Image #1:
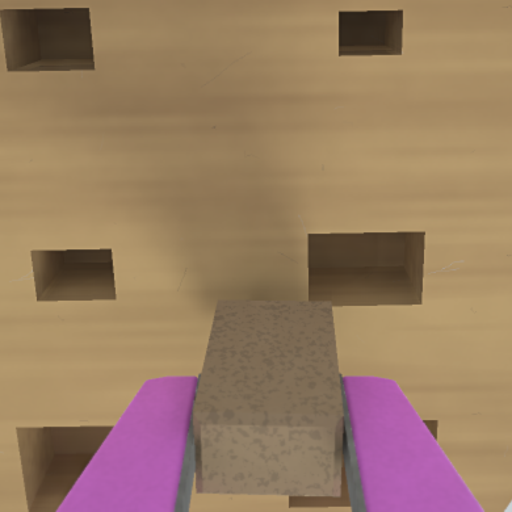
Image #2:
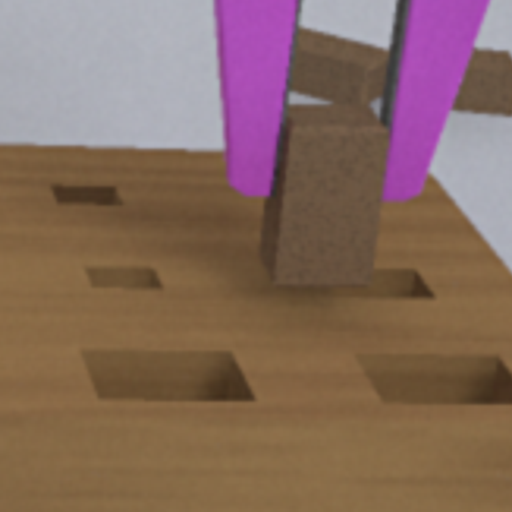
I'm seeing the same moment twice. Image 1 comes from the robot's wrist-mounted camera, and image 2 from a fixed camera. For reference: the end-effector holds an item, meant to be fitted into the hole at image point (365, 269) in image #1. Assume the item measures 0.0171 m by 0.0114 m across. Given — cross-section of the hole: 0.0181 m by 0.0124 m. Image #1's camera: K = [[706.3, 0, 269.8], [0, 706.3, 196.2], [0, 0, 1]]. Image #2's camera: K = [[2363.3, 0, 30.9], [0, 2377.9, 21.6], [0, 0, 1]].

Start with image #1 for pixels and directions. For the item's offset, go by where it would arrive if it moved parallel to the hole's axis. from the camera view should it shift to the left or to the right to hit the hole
to the right
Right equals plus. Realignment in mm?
15.5 mm
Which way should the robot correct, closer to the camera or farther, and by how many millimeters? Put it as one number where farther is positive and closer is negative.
-5.7 mm
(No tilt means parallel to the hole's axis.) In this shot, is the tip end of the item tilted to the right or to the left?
It's tilted to the right.
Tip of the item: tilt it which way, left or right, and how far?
2° to the left
